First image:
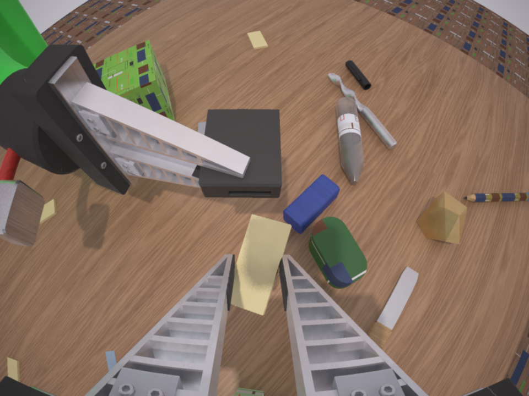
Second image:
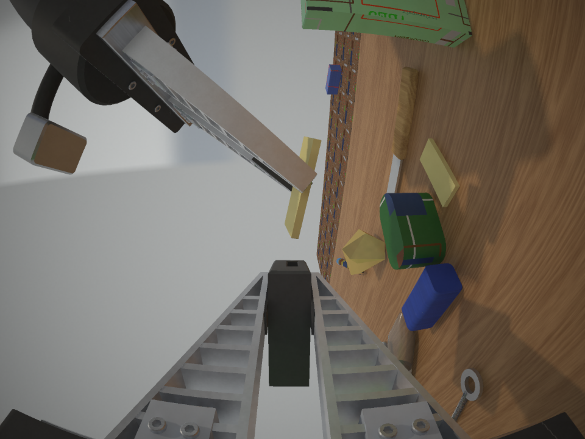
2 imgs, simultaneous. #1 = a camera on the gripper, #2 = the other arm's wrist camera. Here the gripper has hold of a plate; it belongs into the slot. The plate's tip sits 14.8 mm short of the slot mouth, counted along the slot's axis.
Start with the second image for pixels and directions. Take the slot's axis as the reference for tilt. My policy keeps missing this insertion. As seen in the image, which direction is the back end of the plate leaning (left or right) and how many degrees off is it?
Right, 11.9 degrees

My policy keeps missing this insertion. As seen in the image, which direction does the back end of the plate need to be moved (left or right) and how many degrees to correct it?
Left, 11.9 degrees

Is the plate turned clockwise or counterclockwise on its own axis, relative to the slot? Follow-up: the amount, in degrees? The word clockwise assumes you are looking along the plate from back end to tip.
11.7° counterclockwise

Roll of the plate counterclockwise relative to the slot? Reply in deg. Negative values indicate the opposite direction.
11.7

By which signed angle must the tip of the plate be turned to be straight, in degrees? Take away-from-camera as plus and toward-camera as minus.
-17.1°

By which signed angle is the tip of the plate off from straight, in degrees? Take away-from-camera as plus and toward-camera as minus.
+17.1°

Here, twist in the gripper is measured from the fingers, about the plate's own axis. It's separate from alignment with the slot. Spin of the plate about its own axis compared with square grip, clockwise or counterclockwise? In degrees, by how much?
13.5° counterclockwise

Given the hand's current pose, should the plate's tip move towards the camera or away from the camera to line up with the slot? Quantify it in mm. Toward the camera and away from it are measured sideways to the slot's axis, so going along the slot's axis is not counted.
11.2 mm towards

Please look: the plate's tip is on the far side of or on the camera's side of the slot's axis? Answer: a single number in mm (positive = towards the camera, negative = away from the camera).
-11.2
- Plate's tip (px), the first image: [271, 219]
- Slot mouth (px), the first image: [250, 193]
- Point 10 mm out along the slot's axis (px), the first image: [249, 211]
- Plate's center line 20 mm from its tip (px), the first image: [260, 257]
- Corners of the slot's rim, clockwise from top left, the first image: [228, 191], [271, 191], [270, 195], [229, 195]
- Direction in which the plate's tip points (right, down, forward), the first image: [0.29, -0.94, 0.18]
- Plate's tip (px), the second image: [290, 231]
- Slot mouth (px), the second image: [292, 263]
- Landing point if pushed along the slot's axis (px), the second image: [290, 260]
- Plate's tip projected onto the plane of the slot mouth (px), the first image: [271, 193]
